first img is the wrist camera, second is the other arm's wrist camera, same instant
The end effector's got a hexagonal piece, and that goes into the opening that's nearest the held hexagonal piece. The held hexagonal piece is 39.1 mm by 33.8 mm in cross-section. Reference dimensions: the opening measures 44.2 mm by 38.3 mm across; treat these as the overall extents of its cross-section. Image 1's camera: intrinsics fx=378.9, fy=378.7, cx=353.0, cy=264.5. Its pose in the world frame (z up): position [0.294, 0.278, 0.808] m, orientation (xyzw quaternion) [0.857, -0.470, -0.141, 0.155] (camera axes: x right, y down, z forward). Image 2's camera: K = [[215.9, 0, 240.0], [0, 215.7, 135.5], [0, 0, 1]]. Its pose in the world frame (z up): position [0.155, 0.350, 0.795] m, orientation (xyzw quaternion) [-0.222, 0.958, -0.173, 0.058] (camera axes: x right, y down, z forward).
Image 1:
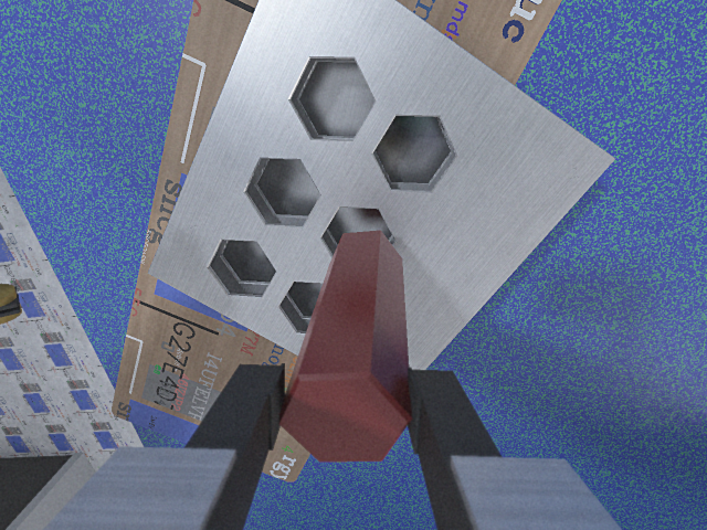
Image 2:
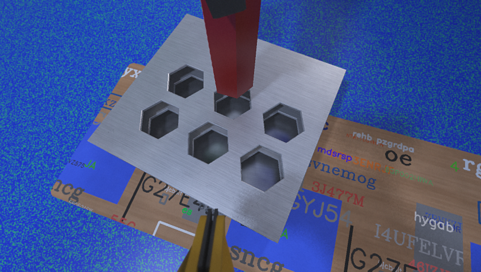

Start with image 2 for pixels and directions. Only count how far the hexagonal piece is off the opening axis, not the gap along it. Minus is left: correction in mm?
-3.2 mm
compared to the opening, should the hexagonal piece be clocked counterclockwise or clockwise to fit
clockwise
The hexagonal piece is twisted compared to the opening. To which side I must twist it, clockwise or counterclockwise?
Clockwise
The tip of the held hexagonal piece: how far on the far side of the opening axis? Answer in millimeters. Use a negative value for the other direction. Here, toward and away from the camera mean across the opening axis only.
6.0
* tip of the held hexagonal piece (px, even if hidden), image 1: (365, 260)
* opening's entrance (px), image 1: (357, 240)
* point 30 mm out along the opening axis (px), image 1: (353, 259)
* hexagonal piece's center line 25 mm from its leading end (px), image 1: (362, 282)
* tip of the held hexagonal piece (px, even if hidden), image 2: (233, 81)
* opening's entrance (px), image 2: (232, 100)
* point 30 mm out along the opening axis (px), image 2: (229, 83)
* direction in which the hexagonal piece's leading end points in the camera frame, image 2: [0.00, 0.37, 0.93]
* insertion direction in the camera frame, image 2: [0.03, 0.36, 0.93]
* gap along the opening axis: 23.3 mm
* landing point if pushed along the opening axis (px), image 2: (234, 94)
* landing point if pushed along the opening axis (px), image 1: (368, 245)
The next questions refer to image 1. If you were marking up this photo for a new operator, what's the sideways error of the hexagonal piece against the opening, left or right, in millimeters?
Right, 6.5 mm
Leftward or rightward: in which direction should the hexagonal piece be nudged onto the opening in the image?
Leftward
